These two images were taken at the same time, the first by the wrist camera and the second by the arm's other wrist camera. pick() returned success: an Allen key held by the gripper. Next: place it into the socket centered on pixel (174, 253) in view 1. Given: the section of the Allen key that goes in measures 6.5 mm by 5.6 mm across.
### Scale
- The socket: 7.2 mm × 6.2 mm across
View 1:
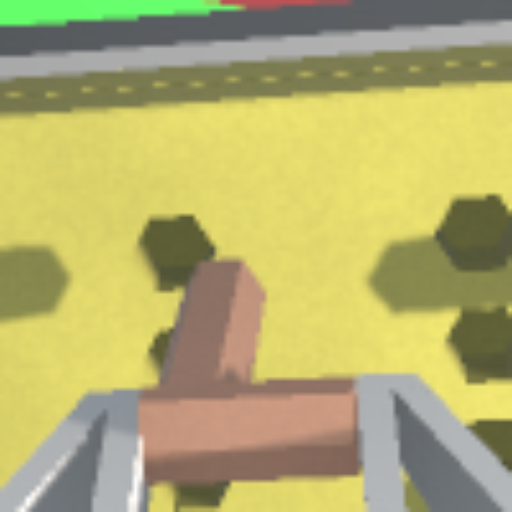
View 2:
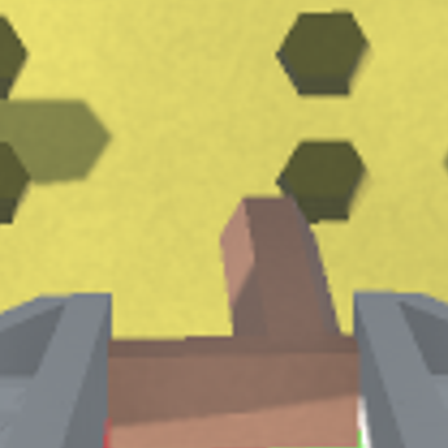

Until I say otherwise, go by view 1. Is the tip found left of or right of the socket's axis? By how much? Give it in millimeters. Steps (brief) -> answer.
Tip at (224, 293), socket at (174, 253)
Gap along the axis ≈ 12.6 mm
Pushed straight in, it lands at (227, 247)
Its miss has a component of 52.7 px right
Scale that way ≈ 12.32 px/mm
Offset = 52.7 / 12.32 = 4.3 mm
Final answer: right, 4.3 mm
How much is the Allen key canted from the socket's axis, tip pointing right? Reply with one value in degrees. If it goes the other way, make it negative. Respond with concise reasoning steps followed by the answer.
Tip at (224, 293)
30 mm back along its center line: (194, 430)
If it were straight, that would be at (214, 429)
The difference has a component of 19.9 px left
At about 15.3 px/mm, that's 19.9 / 15.3 = 1.3 mm
Its back end leans asin(1.3 / 30) = 2° that way, so its tip points right
Final answer: +2
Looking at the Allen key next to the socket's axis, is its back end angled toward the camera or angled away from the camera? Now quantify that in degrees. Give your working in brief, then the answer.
Tip at (224, 293)
30 mm back along its center line: (194, 430)
If it were straight, that would be at (214, 429)
The difference has a component of 2.8 px away from the camera
At about 14.57 px/mm, that's 2.8 / 14.57 = 0.2 mm
Its back end leans asin(0.2 / 30) = 0° that way
Final answer: 0°
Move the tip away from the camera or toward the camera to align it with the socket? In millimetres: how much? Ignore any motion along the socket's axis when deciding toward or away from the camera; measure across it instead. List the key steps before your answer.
View 1: tip at (224, 293), socket at (174, 253)
View 2: tip at (267, 234), socket at (324, 181)
Let g be the gap along the axis, d the offset away from view 1's camera, and s the offset to the right in view 1
s ≈ 4.3 mm
In view 1 it looks 2.5 mm out along the axis: 0.28 g + 0.96 d - 0.03 s = 2.5
In view 2 it looks 3.0 mm out along the axis: 0.27 g - 0.91 d - 0.3 s = 3.0
Solving: g = 12.7 mm, d = -1.0 mm
Final answer: away, 1.0 mm
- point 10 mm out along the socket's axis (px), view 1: (168, 289)
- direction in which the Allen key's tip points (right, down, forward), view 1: [0.11, -0.17, 0.98]
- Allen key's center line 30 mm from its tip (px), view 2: (298, 387)
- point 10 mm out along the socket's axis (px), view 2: (330, 220)
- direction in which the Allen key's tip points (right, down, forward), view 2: [-0.03, -0.28, 0.96]
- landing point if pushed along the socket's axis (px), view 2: (264, 184)
